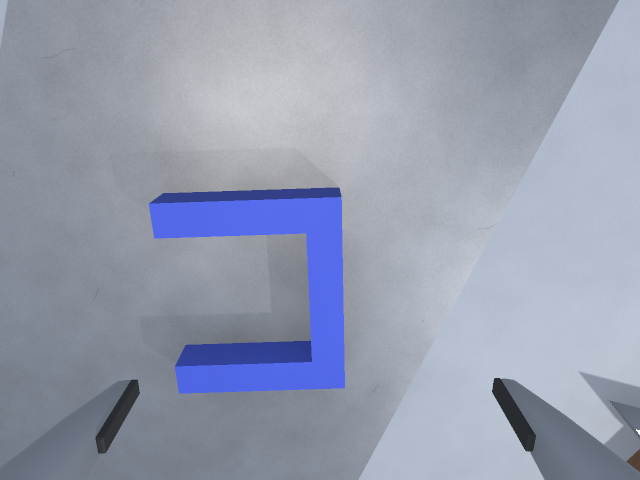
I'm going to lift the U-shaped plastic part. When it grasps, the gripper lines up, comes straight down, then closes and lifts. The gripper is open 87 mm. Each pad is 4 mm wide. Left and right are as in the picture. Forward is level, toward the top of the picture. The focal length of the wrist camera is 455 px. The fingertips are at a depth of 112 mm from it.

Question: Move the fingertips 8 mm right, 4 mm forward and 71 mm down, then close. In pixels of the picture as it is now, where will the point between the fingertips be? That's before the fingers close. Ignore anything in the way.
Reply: (337, 263)

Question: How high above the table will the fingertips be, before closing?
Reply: 28 mm

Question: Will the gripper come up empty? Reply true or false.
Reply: true
